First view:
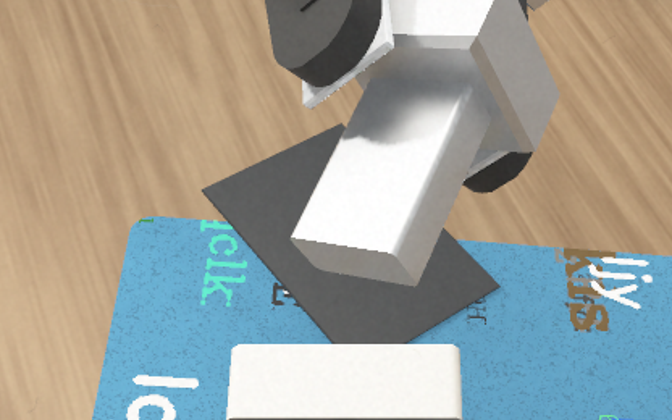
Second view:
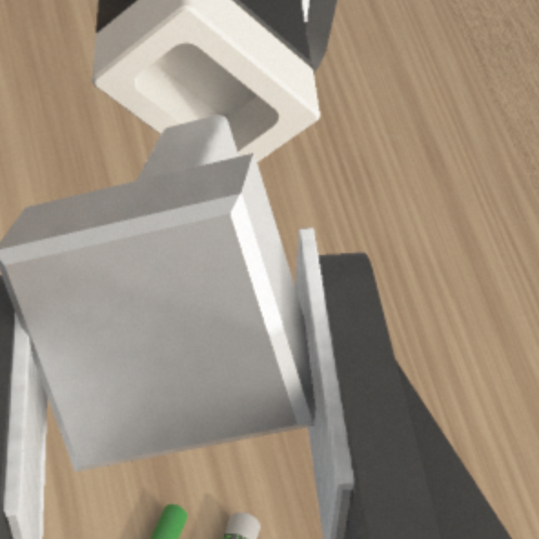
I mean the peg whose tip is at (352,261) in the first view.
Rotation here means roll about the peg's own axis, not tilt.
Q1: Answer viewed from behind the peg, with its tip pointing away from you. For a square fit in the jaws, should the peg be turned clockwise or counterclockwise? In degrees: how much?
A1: Clockwise, 15°
